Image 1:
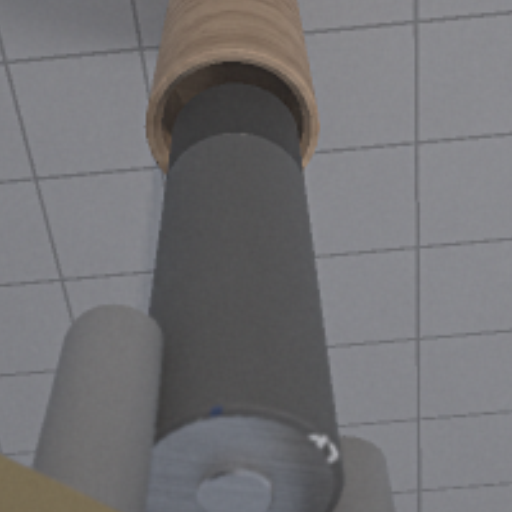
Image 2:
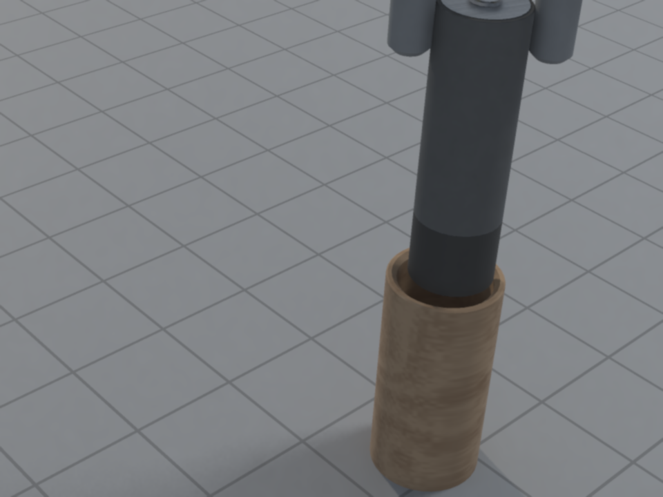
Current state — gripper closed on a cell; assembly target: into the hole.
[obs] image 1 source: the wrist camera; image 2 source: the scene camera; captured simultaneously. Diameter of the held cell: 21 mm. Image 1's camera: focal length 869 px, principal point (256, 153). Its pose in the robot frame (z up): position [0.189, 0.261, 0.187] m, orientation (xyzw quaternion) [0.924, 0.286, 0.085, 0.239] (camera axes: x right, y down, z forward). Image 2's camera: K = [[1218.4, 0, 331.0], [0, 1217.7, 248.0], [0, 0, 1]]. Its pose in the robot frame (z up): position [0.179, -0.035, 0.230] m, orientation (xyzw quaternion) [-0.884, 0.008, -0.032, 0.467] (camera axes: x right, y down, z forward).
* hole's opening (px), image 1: (232, 130)
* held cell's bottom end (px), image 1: (235, 139)
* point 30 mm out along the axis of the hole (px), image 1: (232, 232)
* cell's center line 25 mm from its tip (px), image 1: (235, 224)
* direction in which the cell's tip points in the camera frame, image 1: [-0.02, -0.49, 0.87]
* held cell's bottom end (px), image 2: (450, 272)
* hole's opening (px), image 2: (445, 275)
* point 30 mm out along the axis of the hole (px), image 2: (459, 169)
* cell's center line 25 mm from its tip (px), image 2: (461, 184)
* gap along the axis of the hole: 1.4 mm
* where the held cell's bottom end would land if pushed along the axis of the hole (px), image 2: (449, 276)
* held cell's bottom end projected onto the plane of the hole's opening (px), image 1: (235, 135)
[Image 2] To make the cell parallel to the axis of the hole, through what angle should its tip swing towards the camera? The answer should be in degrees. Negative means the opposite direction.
0
